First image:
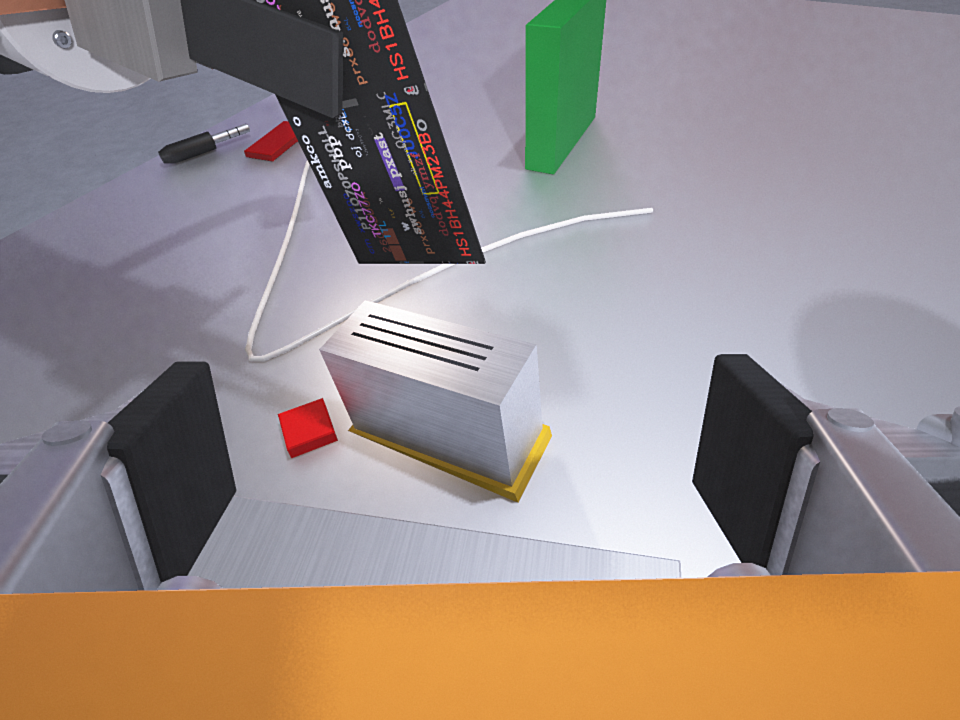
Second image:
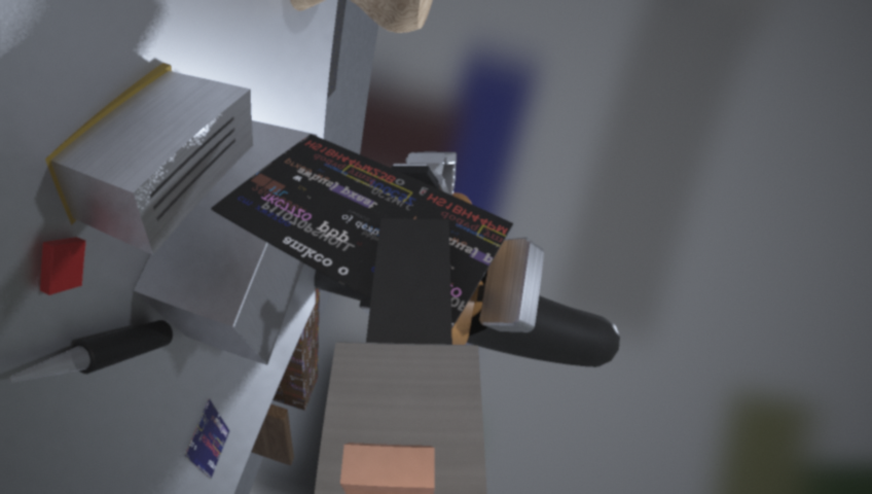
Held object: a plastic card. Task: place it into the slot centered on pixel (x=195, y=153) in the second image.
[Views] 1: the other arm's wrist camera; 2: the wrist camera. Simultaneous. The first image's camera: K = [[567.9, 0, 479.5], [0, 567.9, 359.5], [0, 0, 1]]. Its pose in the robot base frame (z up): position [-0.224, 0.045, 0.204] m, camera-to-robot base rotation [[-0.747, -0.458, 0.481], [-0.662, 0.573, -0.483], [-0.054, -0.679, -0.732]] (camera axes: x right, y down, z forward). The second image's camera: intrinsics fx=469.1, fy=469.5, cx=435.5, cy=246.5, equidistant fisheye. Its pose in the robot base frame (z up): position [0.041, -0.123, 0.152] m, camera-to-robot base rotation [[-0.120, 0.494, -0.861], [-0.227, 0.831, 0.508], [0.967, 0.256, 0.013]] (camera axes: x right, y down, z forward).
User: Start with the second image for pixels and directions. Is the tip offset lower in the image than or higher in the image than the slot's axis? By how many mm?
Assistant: 2.3 mm higher
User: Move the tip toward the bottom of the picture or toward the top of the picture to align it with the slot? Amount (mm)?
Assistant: 2.3 mm down
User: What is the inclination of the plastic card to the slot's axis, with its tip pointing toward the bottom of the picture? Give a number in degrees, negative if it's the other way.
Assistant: -7.2
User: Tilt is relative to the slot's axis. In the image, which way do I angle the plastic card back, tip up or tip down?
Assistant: Tip down
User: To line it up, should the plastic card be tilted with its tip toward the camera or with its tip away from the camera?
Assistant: Tilt it 9.8° with its tip toward the camera.
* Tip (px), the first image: (417, 263)
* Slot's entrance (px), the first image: (427, 331)
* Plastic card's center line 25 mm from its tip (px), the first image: (388, 194)
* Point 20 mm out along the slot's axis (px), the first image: (416, 288)
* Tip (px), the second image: (264, 167)
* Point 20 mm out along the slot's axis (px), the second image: (237, 166)
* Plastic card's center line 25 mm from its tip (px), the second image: (318, 194)
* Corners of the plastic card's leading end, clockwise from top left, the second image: (213, 205), (308, 134), (308, 136), (213, 207)
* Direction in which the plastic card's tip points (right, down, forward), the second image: [-0.88, -0.42, 0.20]
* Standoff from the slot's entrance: 30.4 mm
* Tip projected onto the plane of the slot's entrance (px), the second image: (197, 147)
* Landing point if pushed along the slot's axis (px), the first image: (433, 330)
